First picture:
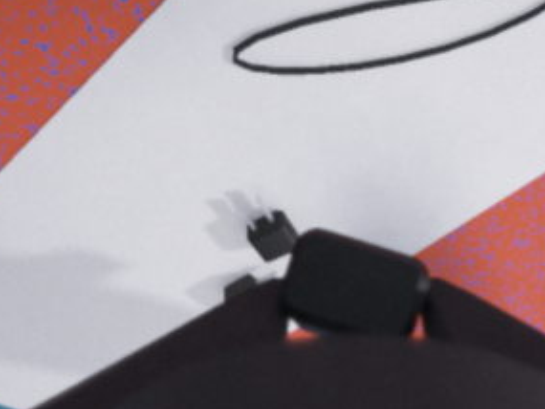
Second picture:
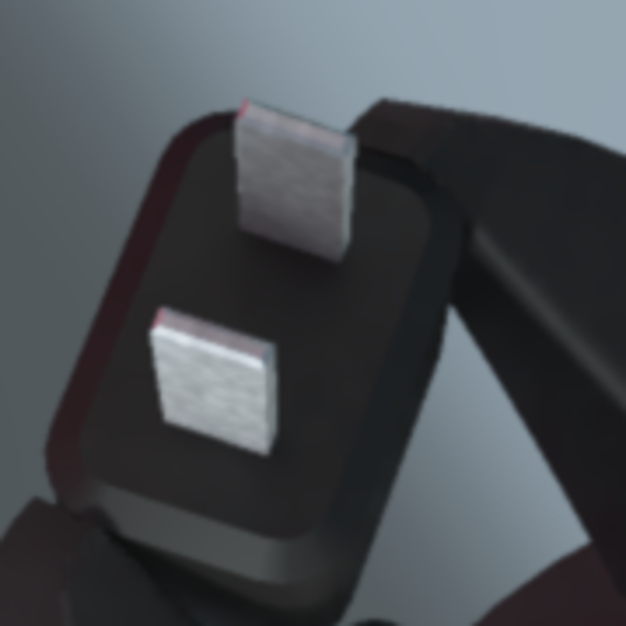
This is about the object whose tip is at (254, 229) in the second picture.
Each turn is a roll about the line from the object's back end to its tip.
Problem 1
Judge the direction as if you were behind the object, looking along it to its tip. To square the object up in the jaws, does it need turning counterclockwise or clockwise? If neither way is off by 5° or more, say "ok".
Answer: counterclockwise
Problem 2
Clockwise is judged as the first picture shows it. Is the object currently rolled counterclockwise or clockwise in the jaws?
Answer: clockwise
